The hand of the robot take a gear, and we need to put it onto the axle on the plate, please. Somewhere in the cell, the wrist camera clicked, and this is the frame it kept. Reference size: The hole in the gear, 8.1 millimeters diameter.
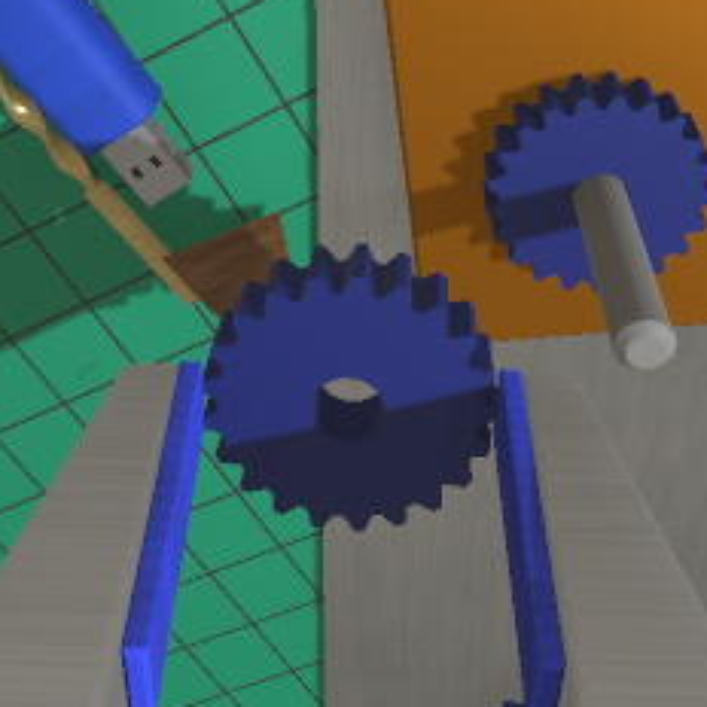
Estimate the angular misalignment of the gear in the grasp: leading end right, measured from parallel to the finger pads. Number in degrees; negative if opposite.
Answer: 3
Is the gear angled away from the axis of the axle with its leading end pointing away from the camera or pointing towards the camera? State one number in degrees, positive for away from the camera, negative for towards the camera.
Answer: 8
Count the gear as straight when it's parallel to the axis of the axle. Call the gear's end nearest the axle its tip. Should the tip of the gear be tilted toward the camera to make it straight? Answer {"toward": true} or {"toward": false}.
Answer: {"toward": true}
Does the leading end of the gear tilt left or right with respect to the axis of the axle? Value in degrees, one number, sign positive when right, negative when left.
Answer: 1
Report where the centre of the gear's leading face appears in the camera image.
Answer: (352, 371)
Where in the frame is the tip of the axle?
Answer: (646, 352)
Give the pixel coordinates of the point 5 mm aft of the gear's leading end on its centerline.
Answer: (349, 394)
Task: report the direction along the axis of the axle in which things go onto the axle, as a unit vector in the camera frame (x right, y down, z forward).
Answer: [0.04, -0.51, 0.86]
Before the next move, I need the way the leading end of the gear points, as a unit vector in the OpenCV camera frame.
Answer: [0.07, -0.39, 0.92]
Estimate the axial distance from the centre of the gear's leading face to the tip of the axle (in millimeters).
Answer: 4.4 mm
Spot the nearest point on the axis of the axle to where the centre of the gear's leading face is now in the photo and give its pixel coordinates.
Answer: (653, 376)
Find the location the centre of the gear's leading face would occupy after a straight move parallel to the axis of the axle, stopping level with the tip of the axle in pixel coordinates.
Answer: (353, 347)
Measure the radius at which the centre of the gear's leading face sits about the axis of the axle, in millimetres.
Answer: 34.8 mm
